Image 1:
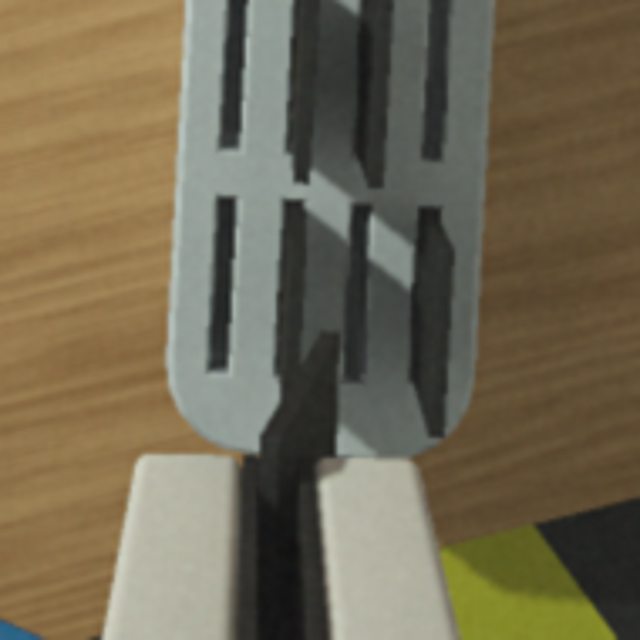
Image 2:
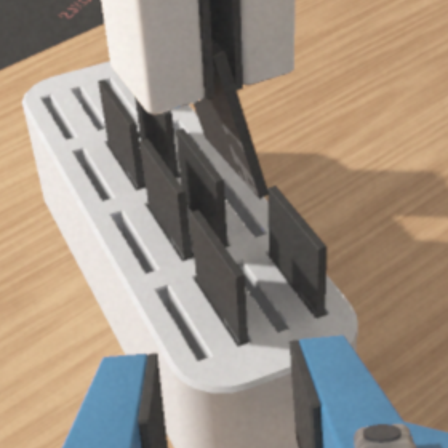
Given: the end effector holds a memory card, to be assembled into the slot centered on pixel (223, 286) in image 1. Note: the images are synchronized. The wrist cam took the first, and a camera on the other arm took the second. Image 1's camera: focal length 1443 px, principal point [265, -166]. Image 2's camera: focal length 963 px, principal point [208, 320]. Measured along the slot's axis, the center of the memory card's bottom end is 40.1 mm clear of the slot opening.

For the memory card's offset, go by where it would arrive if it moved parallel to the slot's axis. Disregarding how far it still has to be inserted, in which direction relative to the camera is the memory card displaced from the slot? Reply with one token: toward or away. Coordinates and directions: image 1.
away
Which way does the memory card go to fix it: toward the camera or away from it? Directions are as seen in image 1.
Toward the camera, 5.1 mm.
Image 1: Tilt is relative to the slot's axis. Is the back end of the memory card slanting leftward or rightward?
It slants leftward.
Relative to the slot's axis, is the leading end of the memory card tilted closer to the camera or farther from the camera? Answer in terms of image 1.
farther
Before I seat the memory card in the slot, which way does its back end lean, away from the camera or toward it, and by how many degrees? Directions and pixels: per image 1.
Toward the camera, by 2 degrees.
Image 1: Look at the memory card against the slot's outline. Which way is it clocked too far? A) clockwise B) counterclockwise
B
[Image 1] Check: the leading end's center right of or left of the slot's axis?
right
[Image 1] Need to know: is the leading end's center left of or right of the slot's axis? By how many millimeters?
right, 12.7 mm
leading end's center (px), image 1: [328, 438]
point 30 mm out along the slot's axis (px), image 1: [217, 363]
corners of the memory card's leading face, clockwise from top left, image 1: [322, 330], [340, 331], [335, 547], [316, 544]
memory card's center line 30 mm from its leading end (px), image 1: [271, 561]
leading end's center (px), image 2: [236, 165]
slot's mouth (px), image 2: [182, 321]
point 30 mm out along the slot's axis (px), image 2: [170, 215]
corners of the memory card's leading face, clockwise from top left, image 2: [205, 138], [214, 133], [269, 194], [259, 200]
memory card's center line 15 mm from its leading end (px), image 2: [215, 104]
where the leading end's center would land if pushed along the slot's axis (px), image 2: [243, 314]
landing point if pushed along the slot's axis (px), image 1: [314, 320]
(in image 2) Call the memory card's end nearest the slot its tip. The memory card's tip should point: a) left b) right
a
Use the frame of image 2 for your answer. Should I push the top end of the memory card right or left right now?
Right
